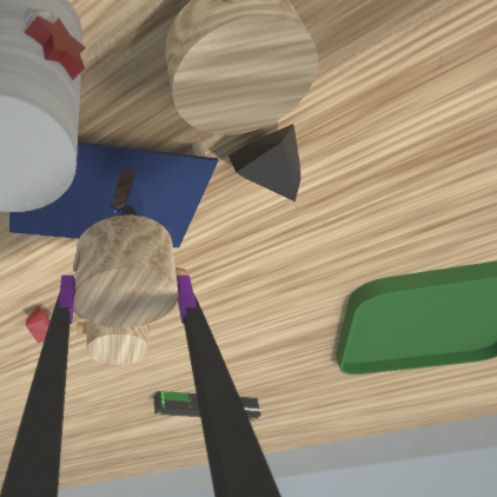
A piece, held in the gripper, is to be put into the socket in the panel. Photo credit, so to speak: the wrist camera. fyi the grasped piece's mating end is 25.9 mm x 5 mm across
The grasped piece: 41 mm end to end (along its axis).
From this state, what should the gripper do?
Turn the piece 9 deg counterclockwise, as seen from its tail end. Then guide it straight in.

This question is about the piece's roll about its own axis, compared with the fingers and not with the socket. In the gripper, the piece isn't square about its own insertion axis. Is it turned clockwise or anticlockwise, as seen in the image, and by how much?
clockwise, 17°

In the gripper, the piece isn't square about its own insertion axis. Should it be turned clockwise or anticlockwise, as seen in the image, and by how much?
anticlockwise, 17°

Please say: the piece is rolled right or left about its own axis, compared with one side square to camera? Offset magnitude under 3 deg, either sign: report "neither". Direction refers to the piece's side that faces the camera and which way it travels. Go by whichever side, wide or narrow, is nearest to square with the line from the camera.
right

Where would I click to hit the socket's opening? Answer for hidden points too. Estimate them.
(122, 192)

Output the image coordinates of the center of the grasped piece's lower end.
(122, 219)

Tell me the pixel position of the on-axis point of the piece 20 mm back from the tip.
(124, 256)

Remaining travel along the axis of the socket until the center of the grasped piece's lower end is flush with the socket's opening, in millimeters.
17.0 mm

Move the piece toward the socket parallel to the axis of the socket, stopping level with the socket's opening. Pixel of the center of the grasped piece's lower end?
(121, 192)

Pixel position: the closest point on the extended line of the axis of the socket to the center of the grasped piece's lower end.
(123, 219)
